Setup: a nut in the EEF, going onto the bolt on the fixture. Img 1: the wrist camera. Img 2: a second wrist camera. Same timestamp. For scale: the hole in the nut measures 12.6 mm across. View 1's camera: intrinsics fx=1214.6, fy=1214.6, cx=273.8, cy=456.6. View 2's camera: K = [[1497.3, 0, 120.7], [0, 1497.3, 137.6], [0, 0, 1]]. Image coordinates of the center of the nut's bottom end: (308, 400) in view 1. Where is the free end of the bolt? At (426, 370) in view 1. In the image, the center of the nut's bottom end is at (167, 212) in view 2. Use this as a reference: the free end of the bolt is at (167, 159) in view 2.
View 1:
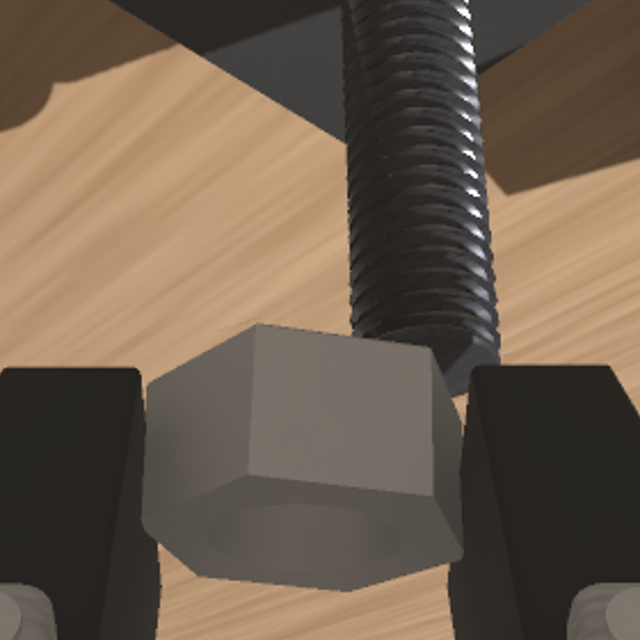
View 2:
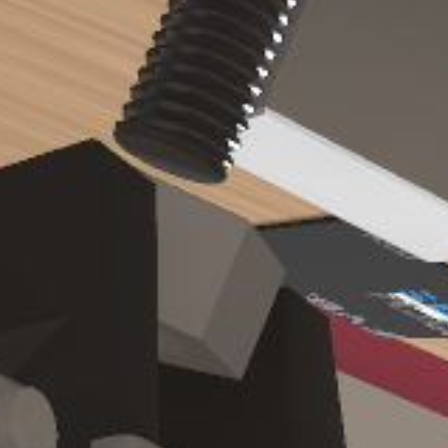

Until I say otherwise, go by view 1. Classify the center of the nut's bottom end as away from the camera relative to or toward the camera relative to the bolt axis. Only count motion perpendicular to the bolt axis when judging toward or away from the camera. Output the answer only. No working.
toward
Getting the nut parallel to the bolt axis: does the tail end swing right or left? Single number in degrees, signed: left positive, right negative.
-2
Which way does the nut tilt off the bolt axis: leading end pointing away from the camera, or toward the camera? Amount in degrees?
0 degrees
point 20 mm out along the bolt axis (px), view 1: (440, 617)
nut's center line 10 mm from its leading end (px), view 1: (304, 537)
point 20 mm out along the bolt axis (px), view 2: (84, 357)
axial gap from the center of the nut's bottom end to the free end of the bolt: 7.6 mm
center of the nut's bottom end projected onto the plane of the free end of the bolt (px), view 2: (200, 132)
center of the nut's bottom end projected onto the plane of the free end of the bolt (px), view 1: (307, 305)
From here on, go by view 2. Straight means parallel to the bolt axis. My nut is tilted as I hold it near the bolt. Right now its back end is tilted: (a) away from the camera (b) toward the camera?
b
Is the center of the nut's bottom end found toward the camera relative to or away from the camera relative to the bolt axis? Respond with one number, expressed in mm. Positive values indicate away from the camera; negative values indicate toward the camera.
-13.5
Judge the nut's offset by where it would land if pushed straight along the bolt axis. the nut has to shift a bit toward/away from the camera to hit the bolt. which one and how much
away, 13.5 mm
